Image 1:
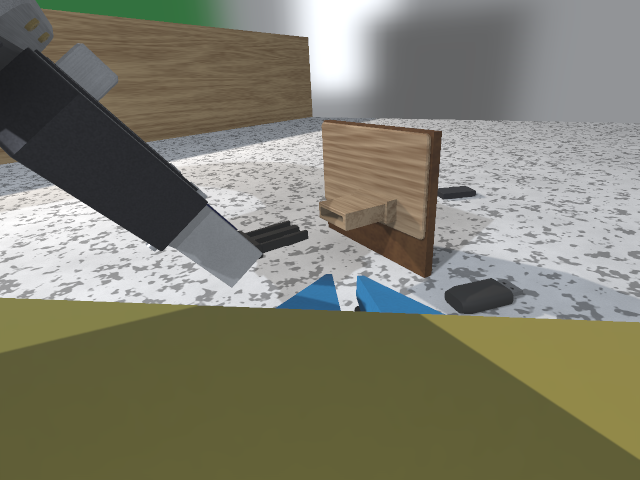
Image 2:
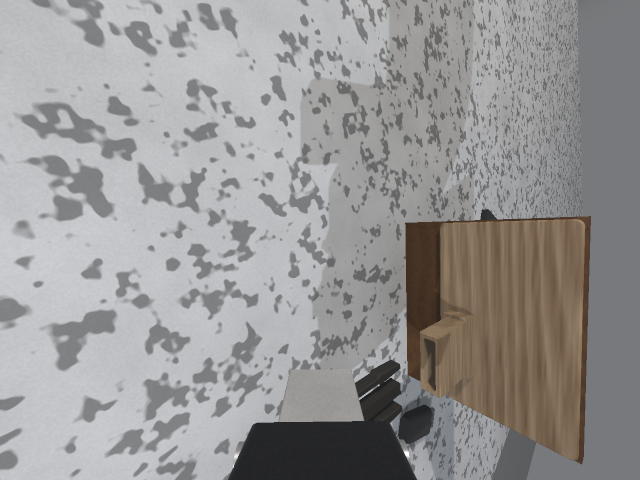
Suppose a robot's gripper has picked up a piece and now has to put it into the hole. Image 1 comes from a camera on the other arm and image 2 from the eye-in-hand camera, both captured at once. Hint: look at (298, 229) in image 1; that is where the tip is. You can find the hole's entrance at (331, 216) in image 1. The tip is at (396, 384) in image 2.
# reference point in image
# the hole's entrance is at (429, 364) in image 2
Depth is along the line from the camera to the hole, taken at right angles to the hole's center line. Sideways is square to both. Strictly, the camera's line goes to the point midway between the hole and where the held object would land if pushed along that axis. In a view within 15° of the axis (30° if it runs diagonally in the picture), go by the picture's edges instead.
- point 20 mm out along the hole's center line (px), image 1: (303, 222)
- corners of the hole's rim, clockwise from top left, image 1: (320, 206), (343, 216), (343, 226), (320, 215)
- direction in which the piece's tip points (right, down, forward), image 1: [0.81, -0.27, 0.52]
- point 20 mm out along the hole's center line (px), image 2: (407, 380)
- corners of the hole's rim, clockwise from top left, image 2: (423, 337), (435, 341), (435, 392), (424, 386)
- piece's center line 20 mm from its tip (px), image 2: (366, 407)
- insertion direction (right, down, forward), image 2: [0.79, -0.06, 0.61]
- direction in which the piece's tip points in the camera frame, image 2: [0.80, -0.11, 0.60]
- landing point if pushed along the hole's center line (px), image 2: (424, 364)
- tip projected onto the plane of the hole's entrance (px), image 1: (332, 220)
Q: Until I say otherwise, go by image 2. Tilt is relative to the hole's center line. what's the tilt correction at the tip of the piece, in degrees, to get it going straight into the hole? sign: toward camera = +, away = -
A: -3°
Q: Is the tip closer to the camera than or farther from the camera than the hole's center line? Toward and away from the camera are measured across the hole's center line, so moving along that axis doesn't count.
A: farther
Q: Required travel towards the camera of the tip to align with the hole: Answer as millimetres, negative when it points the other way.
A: 2.6
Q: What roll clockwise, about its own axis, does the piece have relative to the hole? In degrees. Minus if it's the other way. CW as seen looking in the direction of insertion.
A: 0
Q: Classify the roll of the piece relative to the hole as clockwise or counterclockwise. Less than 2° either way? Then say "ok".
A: ok
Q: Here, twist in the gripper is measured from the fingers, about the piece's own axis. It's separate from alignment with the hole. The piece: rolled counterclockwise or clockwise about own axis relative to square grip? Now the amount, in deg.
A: 0°
